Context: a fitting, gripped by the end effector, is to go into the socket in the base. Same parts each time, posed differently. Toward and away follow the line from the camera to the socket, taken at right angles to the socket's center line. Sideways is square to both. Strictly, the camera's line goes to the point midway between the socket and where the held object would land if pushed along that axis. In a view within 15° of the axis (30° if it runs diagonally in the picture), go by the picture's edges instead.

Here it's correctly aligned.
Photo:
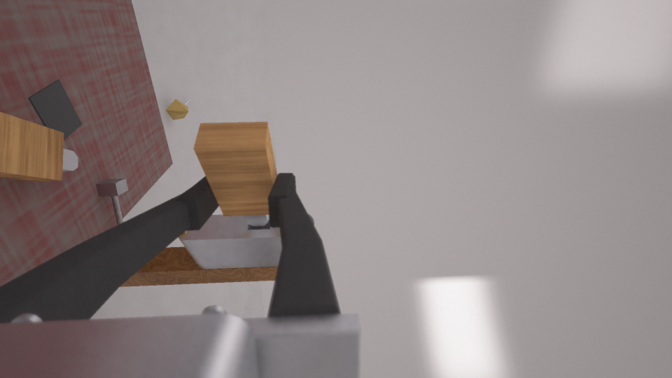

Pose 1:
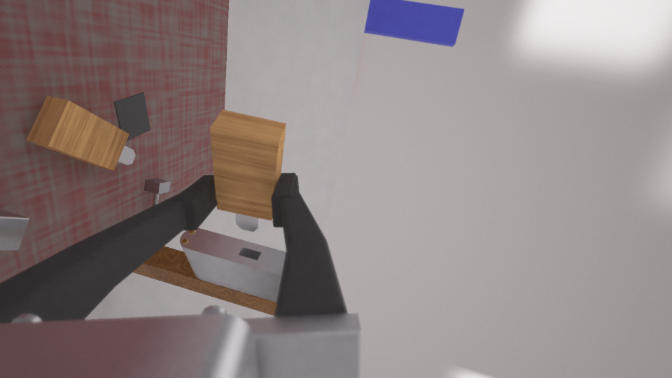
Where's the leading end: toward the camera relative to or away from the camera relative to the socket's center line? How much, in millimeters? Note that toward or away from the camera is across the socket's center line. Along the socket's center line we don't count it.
Toward, 2 mm
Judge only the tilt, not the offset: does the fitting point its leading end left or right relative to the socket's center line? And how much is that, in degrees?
Left, 7 degrees
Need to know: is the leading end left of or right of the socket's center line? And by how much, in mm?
Right, 2 mm
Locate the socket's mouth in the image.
(250, 253)

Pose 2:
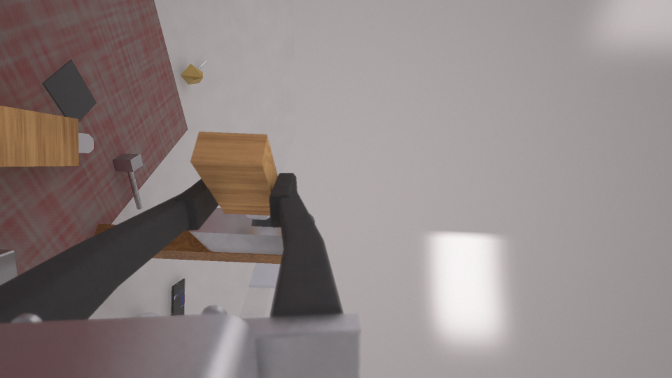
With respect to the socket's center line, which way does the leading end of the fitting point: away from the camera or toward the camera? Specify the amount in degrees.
0 degrees
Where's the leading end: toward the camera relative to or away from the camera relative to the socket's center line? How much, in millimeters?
0 mm
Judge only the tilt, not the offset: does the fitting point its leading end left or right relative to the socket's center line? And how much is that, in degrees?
0 degrees
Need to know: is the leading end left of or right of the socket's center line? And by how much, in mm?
0 mm
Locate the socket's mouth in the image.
(262, 221)

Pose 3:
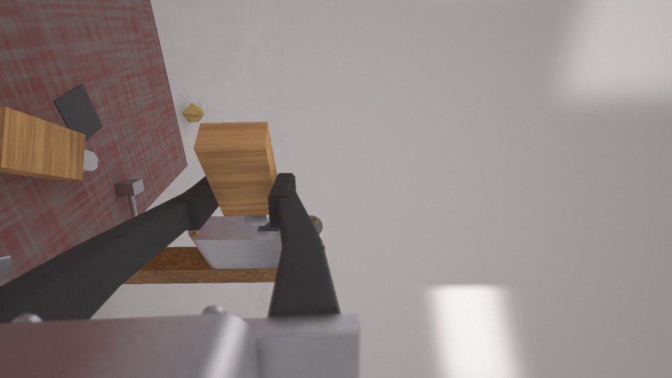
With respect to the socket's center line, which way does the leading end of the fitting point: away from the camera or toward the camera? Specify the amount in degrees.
Away, 1 degree
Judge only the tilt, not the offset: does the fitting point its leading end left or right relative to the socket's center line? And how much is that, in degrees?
Left, 1 degree
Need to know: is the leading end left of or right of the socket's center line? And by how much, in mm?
Left, 5 mm
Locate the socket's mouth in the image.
(268, 227)

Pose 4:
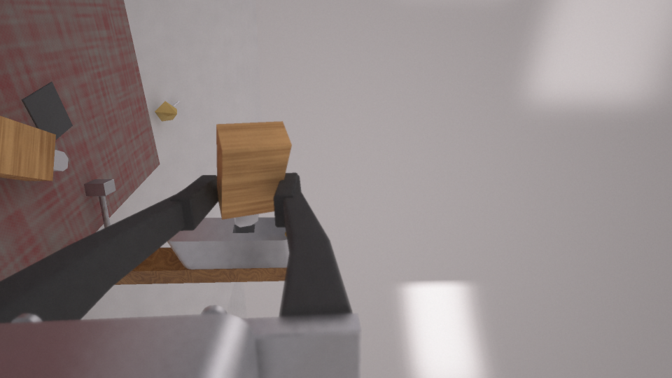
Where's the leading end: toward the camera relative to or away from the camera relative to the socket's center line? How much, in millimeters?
Toward, 6 mm
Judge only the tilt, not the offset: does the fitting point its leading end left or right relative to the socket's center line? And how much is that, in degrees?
Left, 10 degrees
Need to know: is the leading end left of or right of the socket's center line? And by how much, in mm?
Right, 1 mm
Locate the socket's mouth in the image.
(244, 228)

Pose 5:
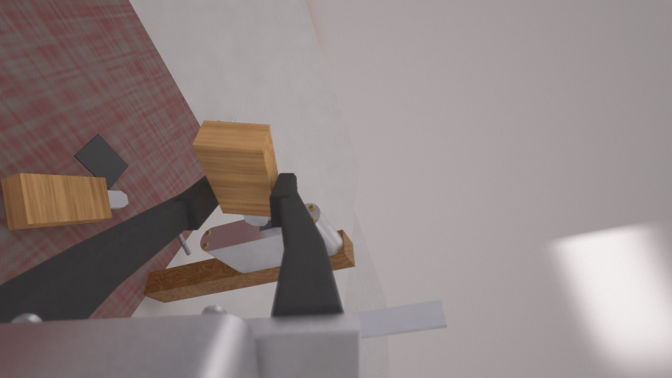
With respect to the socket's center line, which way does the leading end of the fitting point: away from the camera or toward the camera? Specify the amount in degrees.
Away, 14 degrees
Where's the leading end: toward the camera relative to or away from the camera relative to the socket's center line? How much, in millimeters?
Away, 4 mm
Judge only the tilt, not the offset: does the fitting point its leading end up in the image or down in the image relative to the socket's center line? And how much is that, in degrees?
Down, 16 degrees
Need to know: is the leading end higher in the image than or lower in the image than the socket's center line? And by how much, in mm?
Lower, 4 mm
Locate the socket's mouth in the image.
(269, 224)

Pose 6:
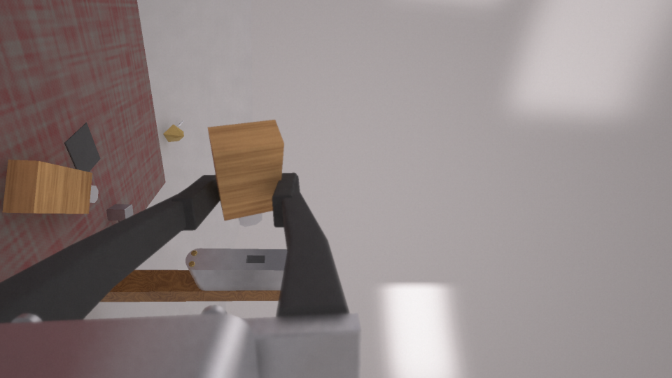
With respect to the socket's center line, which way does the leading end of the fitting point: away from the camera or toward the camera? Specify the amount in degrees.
Away, 1 degree
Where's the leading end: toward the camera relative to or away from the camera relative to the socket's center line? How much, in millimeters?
Toward, 4 mm
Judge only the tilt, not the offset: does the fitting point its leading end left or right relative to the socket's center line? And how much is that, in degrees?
Left, 2 degrees
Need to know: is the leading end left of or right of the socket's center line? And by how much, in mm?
Left, 1 mm
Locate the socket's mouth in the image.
(255, 259)
